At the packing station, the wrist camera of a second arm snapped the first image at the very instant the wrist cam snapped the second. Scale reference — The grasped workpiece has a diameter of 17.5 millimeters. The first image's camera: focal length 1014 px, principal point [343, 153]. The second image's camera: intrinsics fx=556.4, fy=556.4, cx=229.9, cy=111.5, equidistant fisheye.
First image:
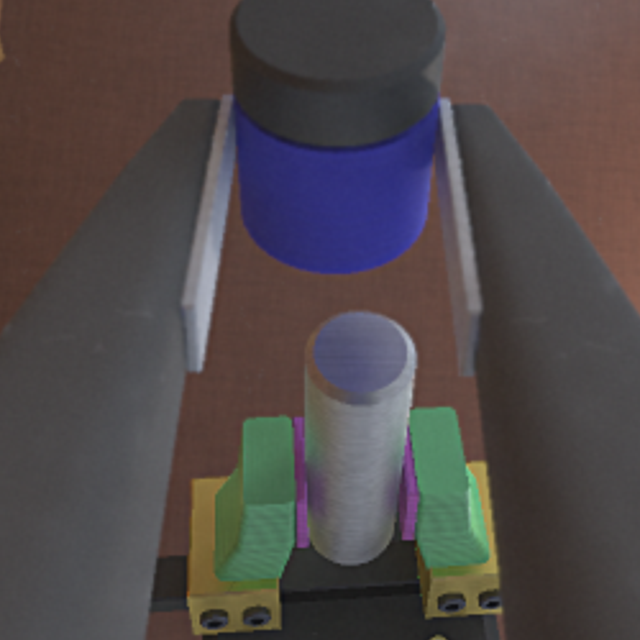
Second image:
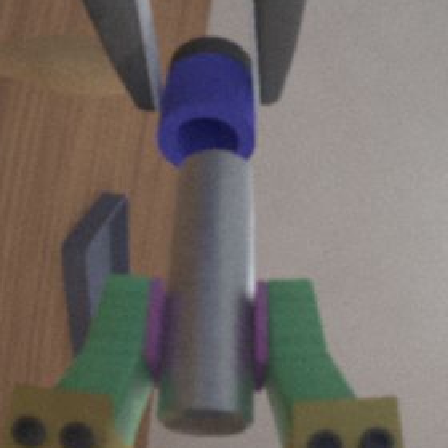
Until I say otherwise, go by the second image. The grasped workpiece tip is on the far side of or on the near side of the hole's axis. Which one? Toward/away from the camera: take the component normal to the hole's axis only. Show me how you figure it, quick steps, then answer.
The second image: tip at [215, 170], hole at [206, 141]
The first image: tip at [360, 351], hole at [333, 203]
Let g be the gap along the axis, d the offset away from the second image's camera, and s the offset to the right in the second image
s ≈ 2.8 mm
In the second image it looks 6.6 mm out along the axis: 0.7 g + 0.72 d - 0.01 s = 6.6
In the first image it looks 22.8 mm out along the axis: 0.71 g - 0.7 d - 0.11 s = 22.8
Solving: g = 21.3 mm, d = -11.5 mm
Final answer: Near side
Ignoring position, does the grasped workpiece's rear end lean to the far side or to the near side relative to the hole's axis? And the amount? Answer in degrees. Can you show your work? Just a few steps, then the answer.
If it were straight, the grasped workpiece would be seen about 47° from end-on
It's seen about 50° from end-on
Its rear end leans 50 - 47 = 3° to the far side, so its tip points to the near side
Final answer: Far side, 3°
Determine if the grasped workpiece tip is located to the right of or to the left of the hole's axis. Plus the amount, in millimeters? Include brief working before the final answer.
Tip at [215, 170], hole at [206, 141]
Gap along the axis ≈ 21.4 mm
Pushed straight in, it lands at [218, 111]
Its miss has a component of 10.5 px right
Scale that way ≈ 3.7 px/mm
Offset = 10.5 / 3.7 = 2.8 mm
Final answer: Right, 2.8 mm
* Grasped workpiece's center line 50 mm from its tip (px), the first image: [351, 499]
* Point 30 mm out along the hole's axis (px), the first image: [331, 328]
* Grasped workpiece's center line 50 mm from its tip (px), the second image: [206, 376]
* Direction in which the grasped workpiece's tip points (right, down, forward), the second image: [0.02, -0.69, 0.72]
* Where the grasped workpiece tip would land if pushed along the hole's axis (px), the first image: [365, 258]
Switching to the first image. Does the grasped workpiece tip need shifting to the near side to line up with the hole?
No
